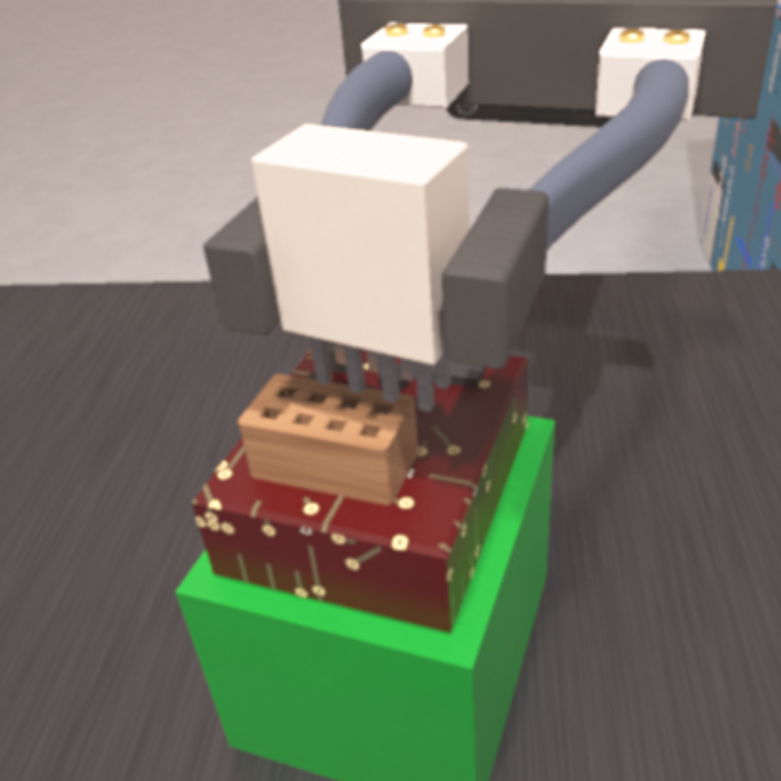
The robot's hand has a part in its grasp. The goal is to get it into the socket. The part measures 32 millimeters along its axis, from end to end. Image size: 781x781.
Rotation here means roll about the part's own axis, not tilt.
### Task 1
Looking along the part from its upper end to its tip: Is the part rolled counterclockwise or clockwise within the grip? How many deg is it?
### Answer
7° clockwise
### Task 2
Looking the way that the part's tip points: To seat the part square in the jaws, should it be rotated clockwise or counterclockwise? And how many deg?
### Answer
7° counterclockwise
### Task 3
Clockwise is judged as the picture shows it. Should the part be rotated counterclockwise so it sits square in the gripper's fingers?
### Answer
Yes
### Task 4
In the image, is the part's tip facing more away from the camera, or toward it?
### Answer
Away
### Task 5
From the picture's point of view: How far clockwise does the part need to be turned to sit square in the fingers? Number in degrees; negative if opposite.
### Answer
-7
